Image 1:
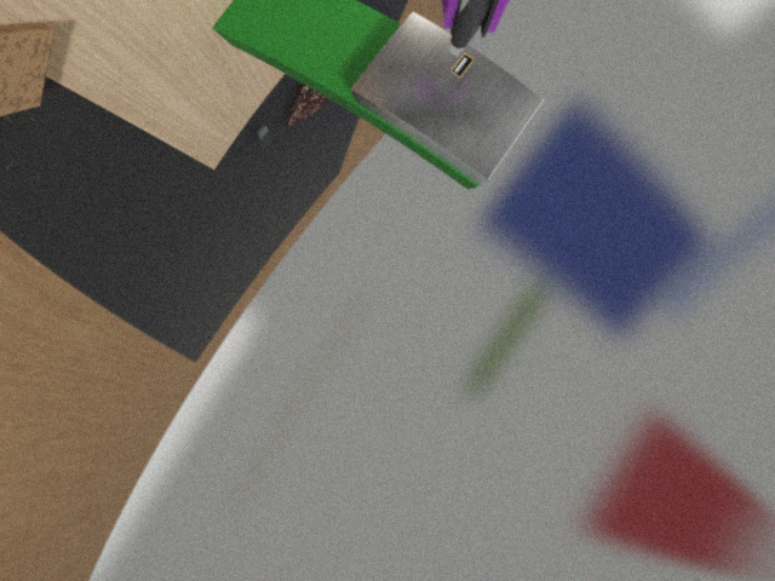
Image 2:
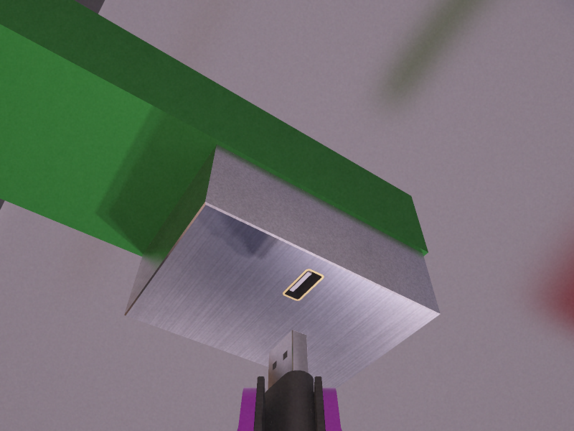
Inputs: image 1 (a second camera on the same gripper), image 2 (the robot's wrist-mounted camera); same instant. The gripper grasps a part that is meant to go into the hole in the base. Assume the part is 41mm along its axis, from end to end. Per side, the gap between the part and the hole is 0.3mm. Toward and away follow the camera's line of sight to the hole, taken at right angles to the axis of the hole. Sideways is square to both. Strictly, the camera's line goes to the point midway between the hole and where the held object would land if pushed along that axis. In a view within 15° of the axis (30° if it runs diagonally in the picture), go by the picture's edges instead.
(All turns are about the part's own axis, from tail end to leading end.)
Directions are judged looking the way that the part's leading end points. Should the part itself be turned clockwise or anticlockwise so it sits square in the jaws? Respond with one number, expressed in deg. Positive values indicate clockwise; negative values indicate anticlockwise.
-31

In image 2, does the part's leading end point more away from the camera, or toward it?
Away
